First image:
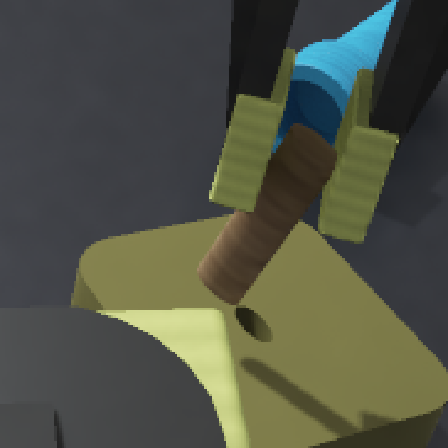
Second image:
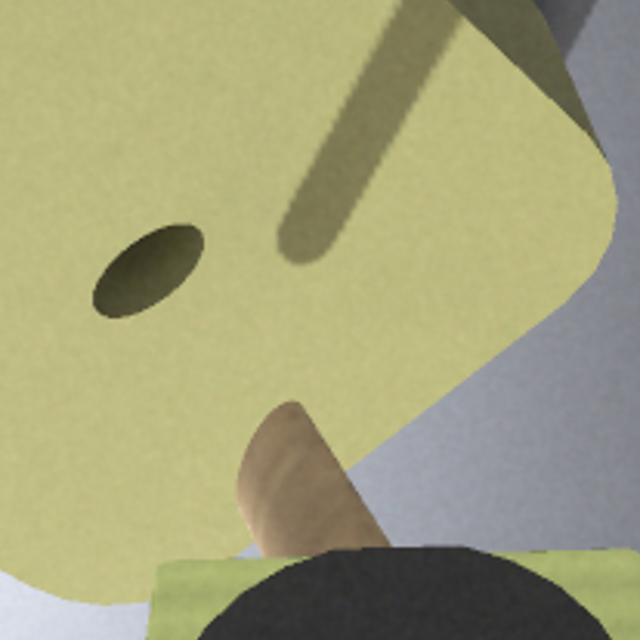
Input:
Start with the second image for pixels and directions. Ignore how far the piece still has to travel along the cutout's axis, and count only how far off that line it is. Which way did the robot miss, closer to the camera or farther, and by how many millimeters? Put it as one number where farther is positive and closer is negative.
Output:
+7.8 mm
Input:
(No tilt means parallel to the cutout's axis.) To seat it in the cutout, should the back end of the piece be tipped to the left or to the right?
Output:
left
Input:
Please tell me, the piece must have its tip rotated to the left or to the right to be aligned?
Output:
To the right.
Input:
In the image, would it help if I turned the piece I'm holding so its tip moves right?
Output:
Yes
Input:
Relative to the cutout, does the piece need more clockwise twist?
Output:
Yes.
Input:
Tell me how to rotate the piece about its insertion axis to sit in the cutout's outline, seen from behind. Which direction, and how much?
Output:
Clockwise, 23 degrees
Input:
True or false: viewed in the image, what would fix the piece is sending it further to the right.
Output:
False
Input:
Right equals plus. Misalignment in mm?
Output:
7.4 mm
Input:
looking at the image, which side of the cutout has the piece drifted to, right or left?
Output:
right
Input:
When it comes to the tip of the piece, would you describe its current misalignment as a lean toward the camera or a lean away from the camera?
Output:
Away
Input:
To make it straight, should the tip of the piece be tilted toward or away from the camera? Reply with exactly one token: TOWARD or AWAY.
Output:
TOWARD
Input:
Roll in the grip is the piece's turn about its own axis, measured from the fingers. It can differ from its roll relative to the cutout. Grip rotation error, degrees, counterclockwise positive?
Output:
-27°
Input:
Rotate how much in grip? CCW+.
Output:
+27°
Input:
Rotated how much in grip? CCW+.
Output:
-27°
